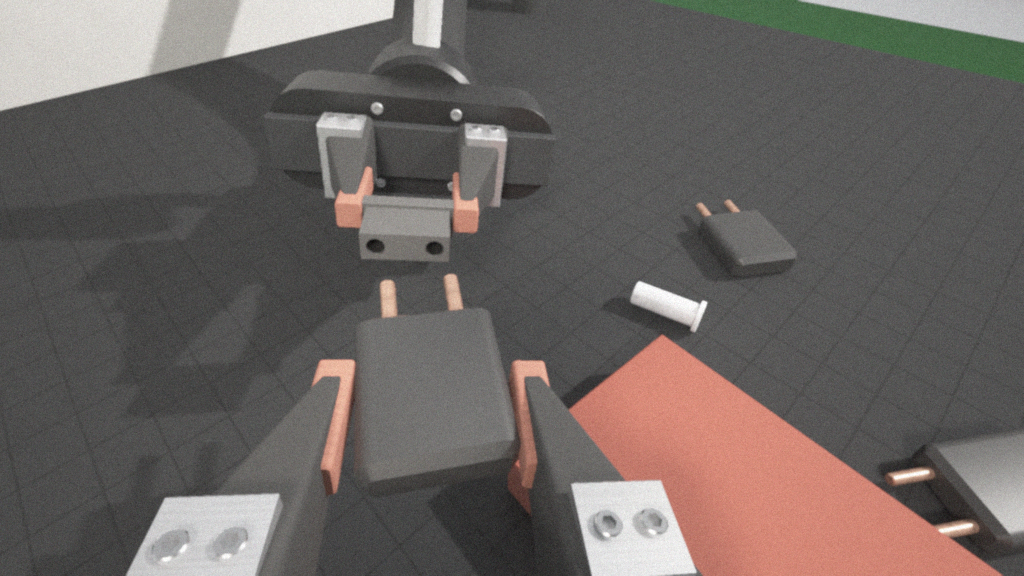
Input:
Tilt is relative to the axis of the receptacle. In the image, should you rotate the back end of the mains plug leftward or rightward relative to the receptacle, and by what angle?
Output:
Leftward, 8°
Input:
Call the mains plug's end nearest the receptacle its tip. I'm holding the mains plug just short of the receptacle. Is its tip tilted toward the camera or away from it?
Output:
Toward the camera.
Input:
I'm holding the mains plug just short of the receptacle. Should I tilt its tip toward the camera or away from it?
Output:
Away from the camera.
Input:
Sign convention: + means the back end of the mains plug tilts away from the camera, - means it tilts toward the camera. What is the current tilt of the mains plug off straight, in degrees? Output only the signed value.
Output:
+8
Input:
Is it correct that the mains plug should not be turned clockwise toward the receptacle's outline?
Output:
No
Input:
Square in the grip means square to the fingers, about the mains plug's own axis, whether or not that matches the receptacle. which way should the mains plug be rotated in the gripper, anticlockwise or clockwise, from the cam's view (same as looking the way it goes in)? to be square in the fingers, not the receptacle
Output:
clockwise
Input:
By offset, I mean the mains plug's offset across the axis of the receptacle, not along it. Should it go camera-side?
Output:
Yes.
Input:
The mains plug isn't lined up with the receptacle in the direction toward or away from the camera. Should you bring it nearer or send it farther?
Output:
Nearer
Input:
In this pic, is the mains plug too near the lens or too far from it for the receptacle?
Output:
Too far
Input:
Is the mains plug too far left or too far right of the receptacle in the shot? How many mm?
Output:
Right, 5.4 mm
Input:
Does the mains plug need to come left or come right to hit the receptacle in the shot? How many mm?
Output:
Left, 5.4 mm
